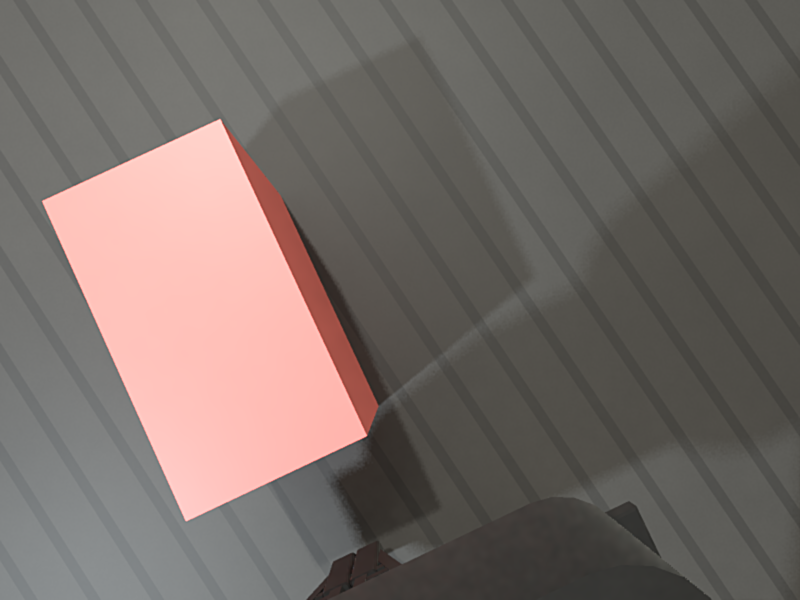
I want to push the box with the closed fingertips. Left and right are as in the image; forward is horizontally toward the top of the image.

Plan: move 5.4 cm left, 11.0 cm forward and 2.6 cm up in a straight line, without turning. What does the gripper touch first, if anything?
The box
